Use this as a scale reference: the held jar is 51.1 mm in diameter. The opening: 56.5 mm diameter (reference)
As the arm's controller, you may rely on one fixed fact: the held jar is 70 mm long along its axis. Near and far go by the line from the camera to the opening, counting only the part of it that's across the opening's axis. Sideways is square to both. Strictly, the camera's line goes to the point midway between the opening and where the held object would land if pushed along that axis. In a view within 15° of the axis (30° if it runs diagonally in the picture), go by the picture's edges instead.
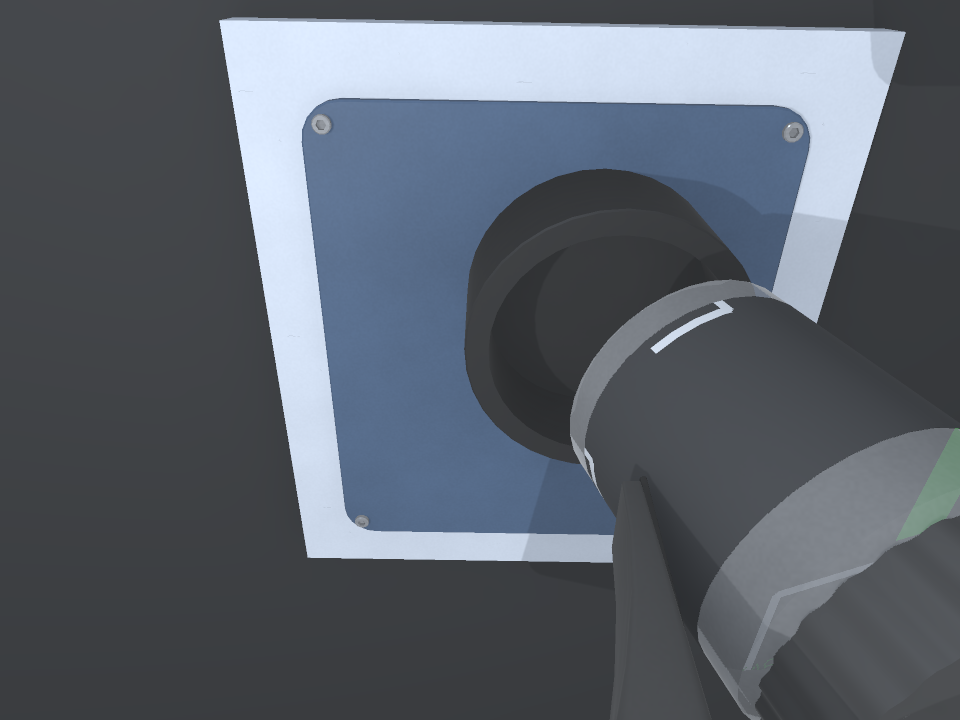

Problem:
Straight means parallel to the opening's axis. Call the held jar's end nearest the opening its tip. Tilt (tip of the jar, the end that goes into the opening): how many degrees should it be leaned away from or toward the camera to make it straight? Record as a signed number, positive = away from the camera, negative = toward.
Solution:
11.0°
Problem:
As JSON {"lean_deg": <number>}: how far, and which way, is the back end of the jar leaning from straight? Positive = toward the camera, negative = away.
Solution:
{"lean_deg": -11.0}
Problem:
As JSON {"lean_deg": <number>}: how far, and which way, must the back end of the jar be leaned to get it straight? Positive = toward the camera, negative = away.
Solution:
{"lean_deg": 11.0}
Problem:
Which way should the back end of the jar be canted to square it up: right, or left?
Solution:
It should be canted left.
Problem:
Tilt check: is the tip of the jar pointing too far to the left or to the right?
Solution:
left
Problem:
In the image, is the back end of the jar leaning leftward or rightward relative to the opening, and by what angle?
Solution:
Rightward, 15.1°
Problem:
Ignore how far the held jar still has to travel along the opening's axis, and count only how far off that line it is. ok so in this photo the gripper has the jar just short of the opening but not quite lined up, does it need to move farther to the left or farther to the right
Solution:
farther to the left
